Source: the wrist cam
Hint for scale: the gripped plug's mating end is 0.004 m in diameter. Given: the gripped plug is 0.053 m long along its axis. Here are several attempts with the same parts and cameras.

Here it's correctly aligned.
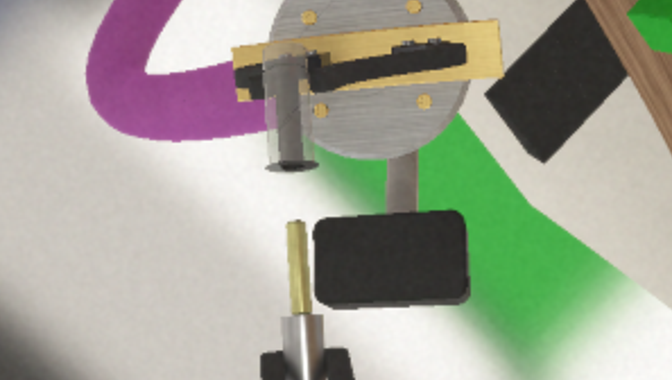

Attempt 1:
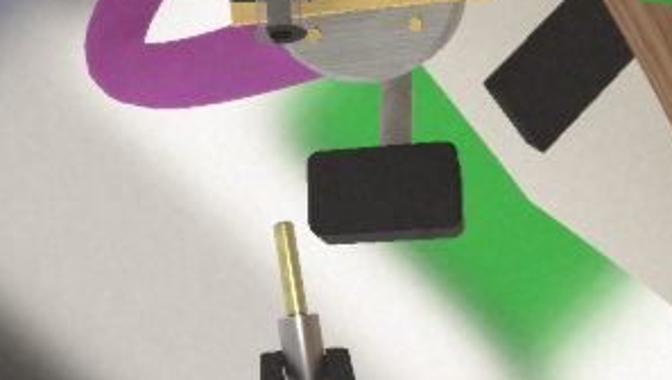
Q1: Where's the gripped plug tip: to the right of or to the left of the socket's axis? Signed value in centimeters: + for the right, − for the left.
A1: -0.2
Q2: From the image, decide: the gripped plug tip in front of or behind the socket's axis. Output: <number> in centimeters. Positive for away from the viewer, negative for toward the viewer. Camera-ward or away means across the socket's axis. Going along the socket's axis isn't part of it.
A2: +0.2
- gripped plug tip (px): (282, 222)
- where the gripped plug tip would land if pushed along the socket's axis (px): (270, 38)

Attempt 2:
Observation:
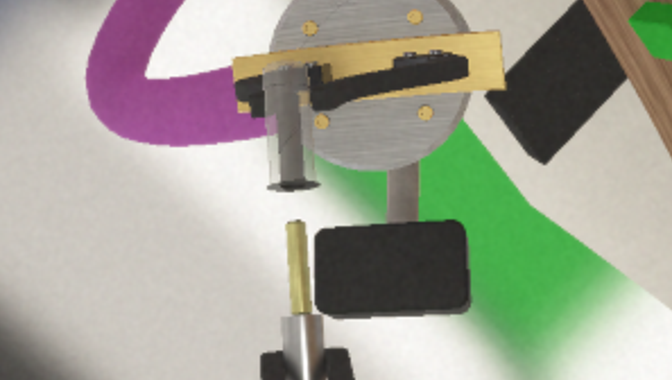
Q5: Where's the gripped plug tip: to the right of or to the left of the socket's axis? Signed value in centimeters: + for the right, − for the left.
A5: 0.0
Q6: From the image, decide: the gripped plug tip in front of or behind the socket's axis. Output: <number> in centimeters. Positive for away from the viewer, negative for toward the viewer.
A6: 0.0
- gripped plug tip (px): (295, 221)
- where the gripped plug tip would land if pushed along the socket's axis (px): (293, 186)

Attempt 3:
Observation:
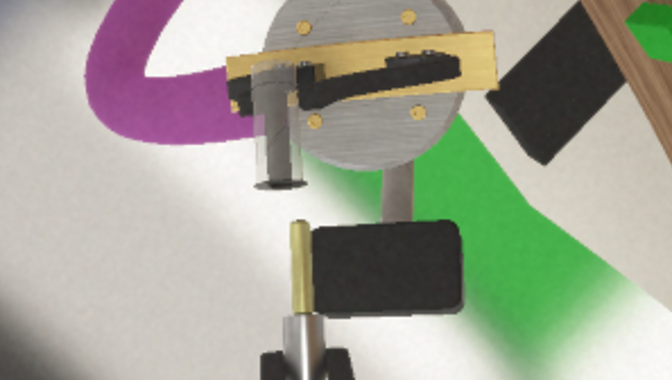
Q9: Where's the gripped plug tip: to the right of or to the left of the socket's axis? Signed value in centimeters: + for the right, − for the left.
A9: +0.3
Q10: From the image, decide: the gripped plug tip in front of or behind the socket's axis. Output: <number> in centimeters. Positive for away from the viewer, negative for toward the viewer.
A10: 0.0
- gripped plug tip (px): (299, 220)
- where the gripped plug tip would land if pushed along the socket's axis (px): (297, 183)

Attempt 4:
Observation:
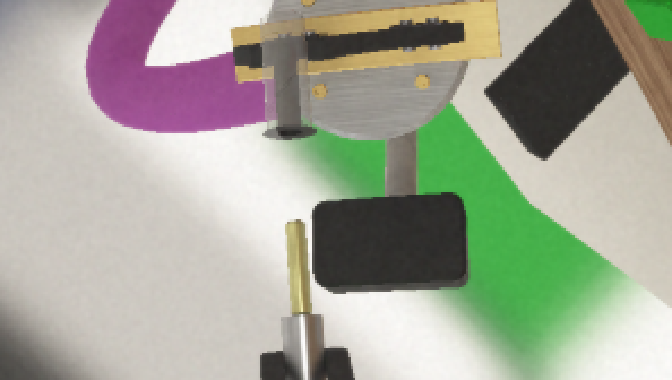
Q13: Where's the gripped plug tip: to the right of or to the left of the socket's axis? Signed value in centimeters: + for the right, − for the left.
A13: 0.0
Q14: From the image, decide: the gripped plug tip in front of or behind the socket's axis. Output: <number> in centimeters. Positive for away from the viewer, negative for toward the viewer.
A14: 0.0
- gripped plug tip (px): (295, 221)
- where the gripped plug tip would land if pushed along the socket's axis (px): (289, 133)

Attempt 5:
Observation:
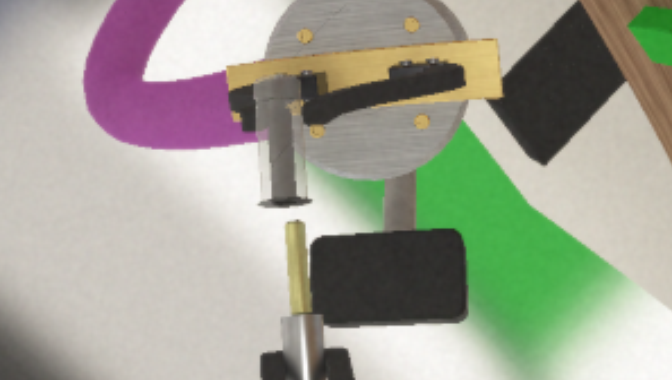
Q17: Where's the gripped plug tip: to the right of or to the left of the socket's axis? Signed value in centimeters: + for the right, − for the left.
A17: +0.2
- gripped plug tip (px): (294, 221)
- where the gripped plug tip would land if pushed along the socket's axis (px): (293, 204)

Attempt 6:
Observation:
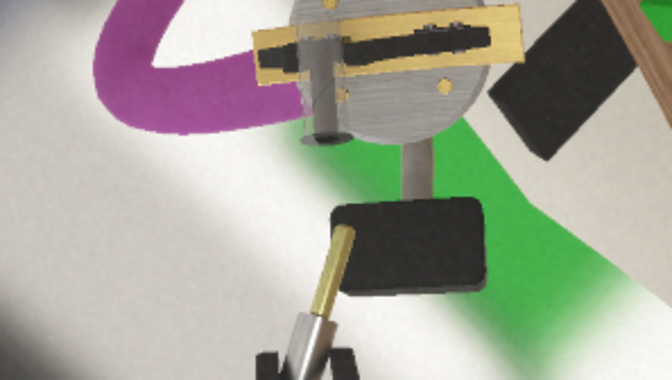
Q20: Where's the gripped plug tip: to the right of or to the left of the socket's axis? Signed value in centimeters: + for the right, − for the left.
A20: +0.2
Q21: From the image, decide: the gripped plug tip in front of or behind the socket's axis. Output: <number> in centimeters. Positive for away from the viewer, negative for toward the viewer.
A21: +0.2
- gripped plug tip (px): (346, 226)
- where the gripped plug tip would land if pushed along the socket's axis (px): (339, 140)

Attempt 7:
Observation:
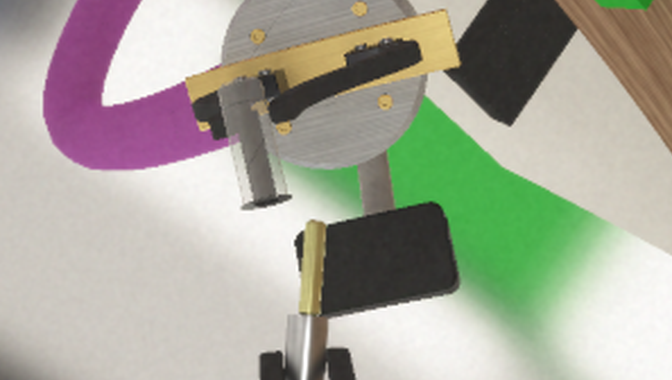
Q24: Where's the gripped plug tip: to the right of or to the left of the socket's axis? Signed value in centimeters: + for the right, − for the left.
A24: +0.8
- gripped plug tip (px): (316, 221)
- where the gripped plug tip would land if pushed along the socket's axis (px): (309, 192)
